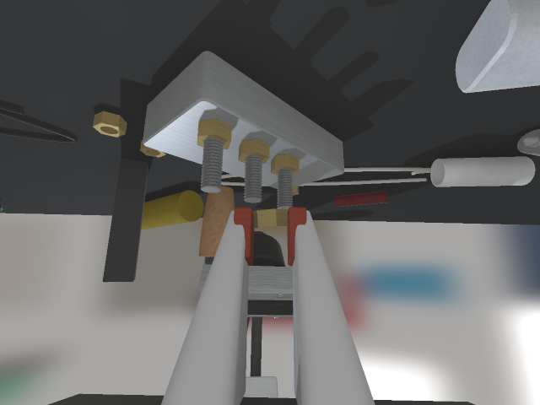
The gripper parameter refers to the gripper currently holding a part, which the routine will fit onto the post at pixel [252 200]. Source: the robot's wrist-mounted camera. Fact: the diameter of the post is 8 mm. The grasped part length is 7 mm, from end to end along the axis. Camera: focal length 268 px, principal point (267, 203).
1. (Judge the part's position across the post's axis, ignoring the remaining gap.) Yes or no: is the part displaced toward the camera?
Yes
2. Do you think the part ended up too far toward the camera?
Yes
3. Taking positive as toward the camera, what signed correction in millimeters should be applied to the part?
-6 mm
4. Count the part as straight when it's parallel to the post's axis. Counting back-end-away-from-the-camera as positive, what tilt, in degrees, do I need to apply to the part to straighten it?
-8 degrees
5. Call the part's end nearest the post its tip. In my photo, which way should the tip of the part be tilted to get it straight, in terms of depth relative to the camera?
Away from the camera
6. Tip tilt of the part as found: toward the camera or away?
As found, the tip is tilted 8° toward the camera.
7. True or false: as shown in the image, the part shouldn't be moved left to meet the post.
False
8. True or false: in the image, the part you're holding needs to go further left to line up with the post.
True
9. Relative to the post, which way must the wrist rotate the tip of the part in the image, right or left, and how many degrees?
Right, 4 degrees
